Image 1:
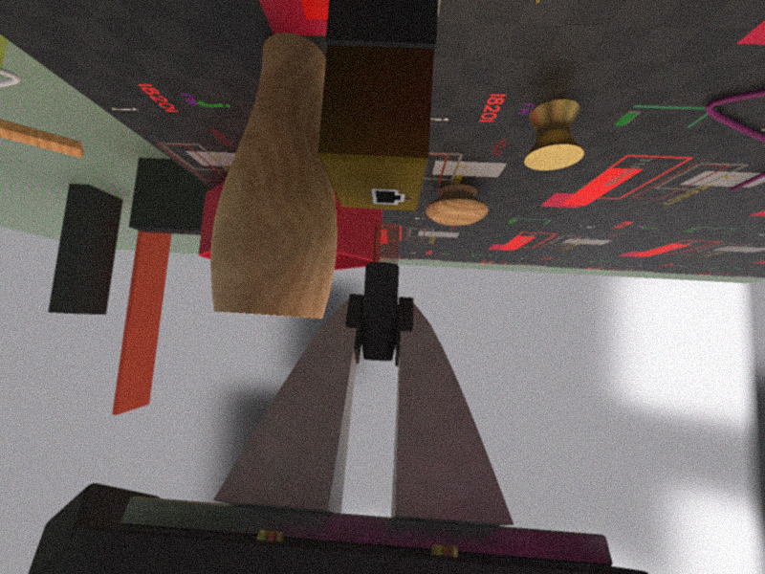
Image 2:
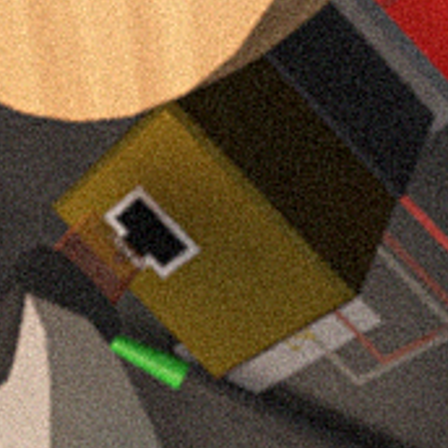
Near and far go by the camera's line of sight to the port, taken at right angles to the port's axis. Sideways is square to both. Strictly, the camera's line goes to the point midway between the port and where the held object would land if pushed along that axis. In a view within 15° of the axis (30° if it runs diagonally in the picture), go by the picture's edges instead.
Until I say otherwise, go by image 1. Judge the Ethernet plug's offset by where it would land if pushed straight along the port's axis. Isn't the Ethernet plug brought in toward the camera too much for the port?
No
